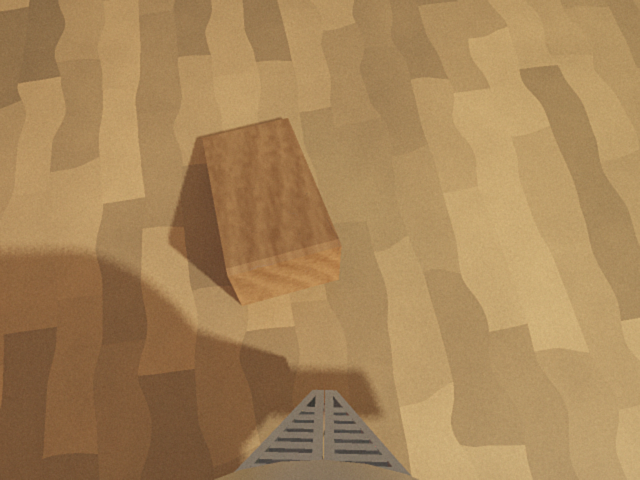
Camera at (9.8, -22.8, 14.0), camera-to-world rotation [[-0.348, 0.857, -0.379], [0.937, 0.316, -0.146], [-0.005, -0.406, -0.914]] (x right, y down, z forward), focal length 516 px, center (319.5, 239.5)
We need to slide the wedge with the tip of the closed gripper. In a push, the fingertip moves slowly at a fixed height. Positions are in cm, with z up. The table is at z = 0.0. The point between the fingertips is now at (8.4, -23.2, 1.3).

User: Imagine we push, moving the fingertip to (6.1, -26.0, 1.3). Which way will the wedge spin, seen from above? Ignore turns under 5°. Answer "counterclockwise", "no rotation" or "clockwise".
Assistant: clockwise
